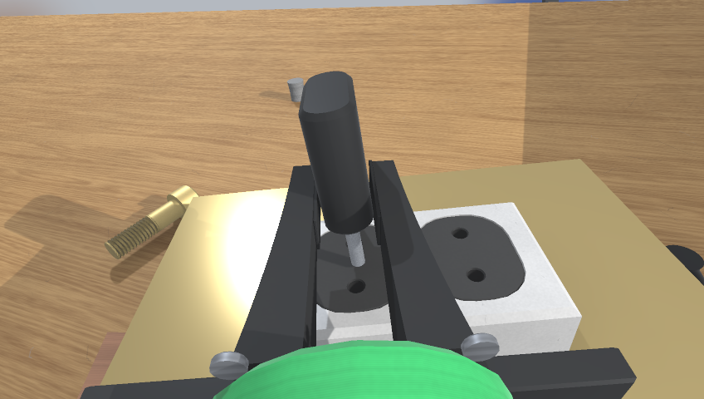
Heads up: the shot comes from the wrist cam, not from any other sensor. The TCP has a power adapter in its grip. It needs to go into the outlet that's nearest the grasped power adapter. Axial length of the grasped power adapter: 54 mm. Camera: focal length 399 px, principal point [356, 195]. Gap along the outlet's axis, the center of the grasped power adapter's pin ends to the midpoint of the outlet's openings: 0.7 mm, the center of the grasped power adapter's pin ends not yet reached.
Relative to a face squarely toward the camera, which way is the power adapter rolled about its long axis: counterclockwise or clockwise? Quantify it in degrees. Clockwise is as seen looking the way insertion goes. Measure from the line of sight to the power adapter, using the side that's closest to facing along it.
4.2° clockwise
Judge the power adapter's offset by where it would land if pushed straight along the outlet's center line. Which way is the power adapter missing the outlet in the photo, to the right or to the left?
It's missing it to the right.
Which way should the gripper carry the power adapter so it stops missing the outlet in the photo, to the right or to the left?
It should carry it to the left.
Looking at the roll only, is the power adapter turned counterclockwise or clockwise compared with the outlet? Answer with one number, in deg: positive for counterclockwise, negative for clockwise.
0.9
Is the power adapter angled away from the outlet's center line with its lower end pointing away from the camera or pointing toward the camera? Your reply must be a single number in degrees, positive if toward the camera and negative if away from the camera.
2.7
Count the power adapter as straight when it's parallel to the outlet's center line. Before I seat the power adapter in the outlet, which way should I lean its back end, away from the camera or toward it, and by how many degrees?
Toward the camera, by 2.7 degrees.
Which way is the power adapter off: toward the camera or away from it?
Away from the camera, 8 mm.
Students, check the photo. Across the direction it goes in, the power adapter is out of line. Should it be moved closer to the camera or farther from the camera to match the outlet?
Closer
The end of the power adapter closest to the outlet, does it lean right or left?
It leans right.
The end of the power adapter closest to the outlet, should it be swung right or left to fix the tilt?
It should be swung left.
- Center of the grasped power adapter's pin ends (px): [356, 243]
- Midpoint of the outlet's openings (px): [354, 263]
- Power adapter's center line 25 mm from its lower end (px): [344, 181]
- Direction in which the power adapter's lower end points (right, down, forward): [0.15, 0.82, 0.55]
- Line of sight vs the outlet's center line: 44.7°
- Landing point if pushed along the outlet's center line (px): [357, 245]
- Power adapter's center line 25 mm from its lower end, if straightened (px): [349, 182]
